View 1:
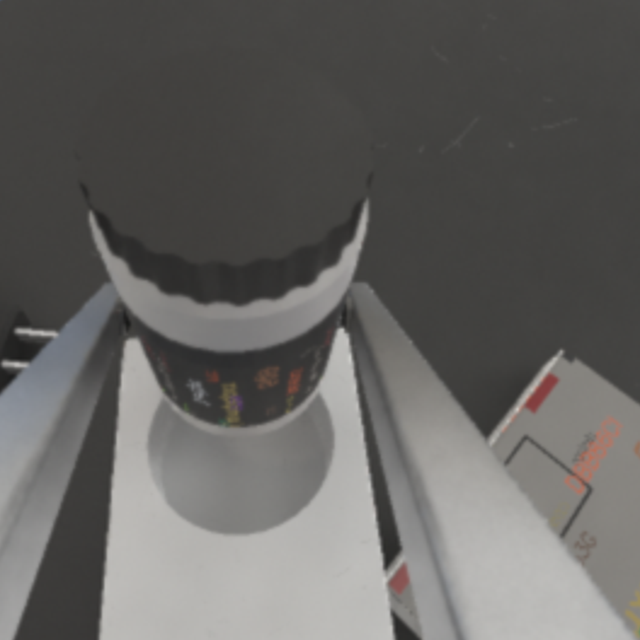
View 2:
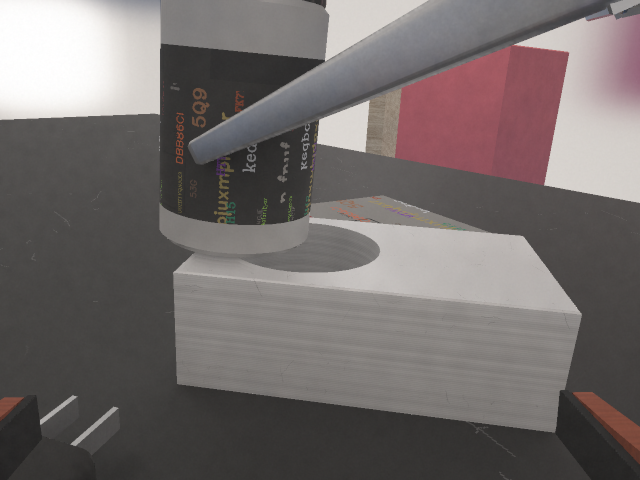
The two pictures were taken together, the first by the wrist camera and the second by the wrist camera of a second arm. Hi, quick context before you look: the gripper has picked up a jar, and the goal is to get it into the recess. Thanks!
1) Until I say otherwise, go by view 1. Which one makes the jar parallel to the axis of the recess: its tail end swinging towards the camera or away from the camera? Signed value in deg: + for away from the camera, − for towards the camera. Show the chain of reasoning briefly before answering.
Lower end at (242,355)
50 mm back along its center line: (236,264)
If it were straight, that would be at (235,255)
The difference has a component of 8.5 px towards the camera
At about 3.68 px/mm, that's 8.5 / 3.68 = 2.3 mm
Its tail end leans asin(2.3 / 50) = 3° that way, so its lower end points away from the camera
Answer: 3

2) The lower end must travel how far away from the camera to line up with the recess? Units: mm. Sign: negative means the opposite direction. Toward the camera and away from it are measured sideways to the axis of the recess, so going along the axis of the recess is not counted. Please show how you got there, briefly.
View 1: lower end at (242,355), recess at (242,436)
View 2: lower end at (234,233), recess at (304,244)
Let g be the gap along the axis, d the offset away from view 1's camera, and s the offset to the right in view 1
s ≈ 1.8 mm
In view 1 it looks 23.4 mm out along the axis: 0.31 g + 0.95 d - 0.02 s = 23.4
In view 2 it looks 2.5 mm out along the axis: 0.95 g + 0.03 d + 0.32 s = 2.5
Solving: g = 1.3 mm, d = 24.3 mm
Answer: -24.3
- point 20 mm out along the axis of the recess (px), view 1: (239,411)
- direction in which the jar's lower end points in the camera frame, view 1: [-0.09, 0.48, 0.87]
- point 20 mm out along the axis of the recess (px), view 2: (306,186)
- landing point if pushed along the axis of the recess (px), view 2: (234,237)
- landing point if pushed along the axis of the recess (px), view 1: (242,357)

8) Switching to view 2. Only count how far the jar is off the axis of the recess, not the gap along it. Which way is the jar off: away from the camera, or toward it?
away
